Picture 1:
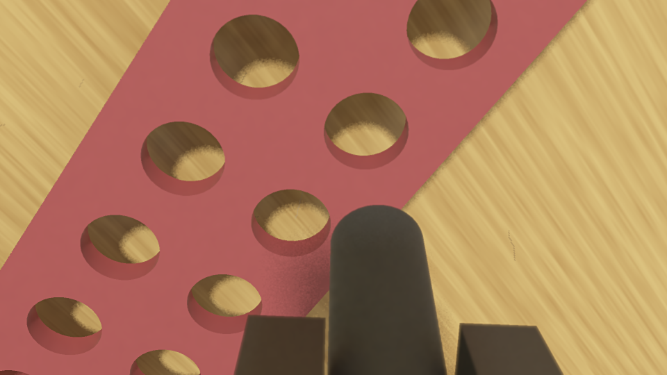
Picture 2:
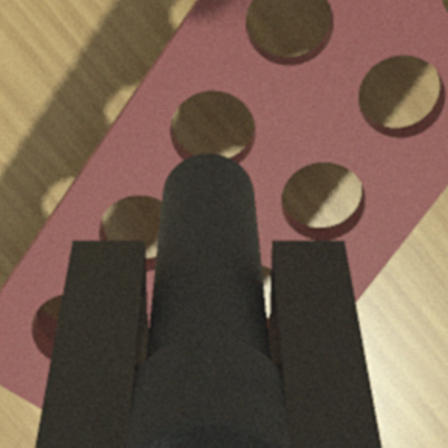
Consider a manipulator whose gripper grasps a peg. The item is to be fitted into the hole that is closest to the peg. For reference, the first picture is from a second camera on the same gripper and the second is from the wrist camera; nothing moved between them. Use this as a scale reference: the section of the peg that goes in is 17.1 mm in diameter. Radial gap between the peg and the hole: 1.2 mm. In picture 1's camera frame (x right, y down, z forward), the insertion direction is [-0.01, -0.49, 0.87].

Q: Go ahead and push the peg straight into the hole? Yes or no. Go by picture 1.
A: No. Shift the peg 2.6 mm towards the camera. Then slide it straight in.
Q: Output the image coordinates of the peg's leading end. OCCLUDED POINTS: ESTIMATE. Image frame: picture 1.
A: (376, 242)
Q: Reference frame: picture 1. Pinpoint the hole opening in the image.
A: (366, 132)
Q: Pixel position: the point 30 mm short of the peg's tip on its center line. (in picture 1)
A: (384, 348)
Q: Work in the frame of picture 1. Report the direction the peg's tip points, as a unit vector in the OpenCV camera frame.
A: [0.01, -0.47, 0.88]
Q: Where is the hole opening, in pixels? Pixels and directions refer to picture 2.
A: (212, 131)
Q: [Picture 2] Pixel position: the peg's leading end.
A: (208, 193)
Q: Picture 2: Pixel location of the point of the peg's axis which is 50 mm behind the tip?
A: (208, 343)
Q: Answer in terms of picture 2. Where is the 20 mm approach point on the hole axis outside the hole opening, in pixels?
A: (211, 164)
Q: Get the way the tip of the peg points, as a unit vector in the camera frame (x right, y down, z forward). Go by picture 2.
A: [0.00, -0.27, 0.96]
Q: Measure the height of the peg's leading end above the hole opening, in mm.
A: 41.6 mm
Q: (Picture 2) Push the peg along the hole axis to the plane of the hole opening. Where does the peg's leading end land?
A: (212, 120)
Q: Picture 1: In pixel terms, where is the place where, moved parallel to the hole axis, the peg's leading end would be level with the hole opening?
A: (365, 142)
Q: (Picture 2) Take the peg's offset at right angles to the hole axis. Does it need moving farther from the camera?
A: Yes.
